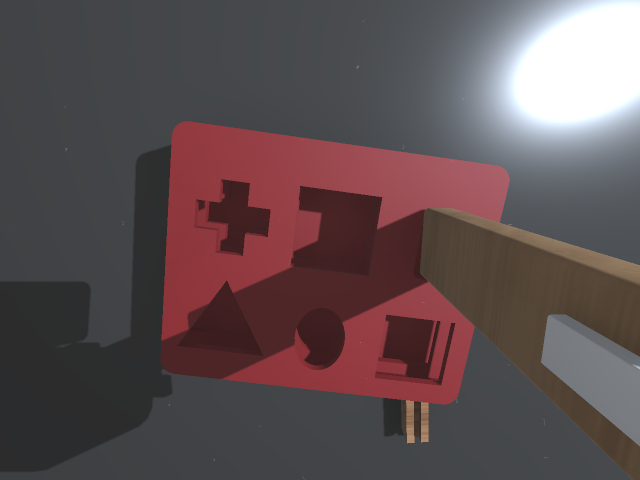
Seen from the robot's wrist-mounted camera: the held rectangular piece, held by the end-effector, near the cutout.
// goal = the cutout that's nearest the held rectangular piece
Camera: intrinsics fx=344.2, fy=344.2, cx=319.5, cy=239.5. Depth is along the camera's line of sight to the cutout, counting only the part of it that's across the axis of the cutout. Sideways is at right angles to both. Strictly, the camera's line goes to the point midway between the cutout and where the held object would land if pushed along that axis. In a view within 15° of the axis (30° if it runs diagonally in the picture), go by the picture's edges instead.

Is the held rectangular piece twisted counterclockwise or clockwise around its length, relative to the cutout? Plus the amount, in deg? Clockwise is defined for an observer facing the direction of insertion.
7° counterclockwise
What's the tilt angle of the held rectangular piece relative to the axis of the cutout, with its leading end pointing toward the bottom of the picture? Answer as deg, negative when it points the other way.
0
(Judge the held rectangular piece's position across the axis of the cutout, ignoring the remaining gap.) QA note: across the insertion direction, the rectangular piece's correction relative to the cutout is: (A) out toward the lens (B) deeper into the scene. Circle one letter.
B
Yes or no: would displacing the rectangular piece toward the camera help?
No
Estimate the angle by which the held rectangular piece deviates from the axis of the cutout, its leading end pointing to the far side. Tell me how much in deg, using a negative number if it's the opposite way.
-1
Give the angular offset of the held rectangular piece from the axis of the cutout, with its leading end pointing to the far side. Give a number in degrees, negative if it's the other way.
-1
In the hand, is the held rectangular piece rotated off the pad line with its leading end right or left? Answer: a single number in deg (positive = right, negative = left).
-1
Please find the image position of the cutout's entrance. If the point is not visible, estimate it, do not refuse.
(436, 245)
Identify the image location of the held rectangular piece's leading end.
(437, 242)
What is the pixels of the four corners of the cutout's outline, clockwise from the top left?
(426, 206), (461, 211), (445, 282), (412, 278)
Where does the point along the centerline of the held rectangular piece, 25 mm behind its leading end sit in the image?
(456, 254)
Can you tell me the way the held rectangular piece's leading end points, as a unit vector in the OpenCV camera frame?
[-0.03, -0.21, 0.98]
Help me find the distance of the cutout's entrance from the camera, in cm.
20.5 cm
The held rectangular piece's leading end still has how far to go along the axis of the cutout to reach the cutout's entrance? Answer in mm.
2.6 mm
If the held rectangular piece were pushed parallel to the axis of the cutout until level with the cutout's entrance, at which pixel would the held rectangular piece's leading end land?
(435, 241)
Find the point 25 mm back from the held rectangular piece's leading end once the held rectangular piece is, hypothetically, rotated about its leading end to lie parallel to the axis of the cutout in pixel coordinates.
(455, 253)
